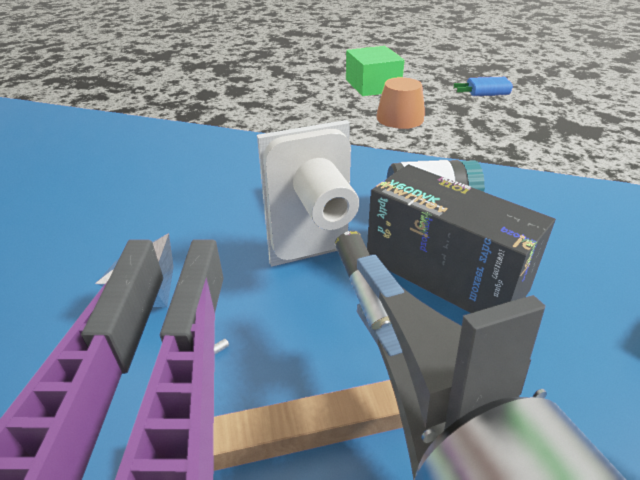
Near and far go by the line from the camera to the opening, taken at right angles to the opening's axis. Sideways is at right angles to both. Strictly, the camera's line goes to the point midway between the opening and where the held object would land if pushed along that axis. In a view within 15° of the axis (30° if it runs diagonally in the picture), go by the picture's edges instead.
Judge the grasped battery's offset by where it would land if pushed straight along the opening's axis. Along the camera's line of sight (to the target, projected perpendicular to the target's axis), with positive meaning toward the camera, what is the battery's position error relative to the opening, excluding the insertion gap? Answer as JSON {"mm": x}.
{"mm": 2}
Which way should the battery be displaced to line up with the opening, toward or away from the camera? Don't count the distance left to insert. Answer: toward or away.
away
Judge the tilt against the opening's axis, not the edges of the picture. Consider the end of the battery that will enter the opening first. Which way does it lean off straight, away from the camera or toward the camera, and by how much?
Toward the camera, 17°
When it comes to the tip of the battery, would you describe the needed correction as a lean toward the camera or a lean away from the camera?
Away
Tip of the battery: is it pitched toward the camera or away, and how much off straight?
Toward, 17°
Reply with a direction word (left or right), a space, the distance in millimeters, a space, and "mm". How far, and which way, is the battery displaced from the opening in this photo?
left 4 mm
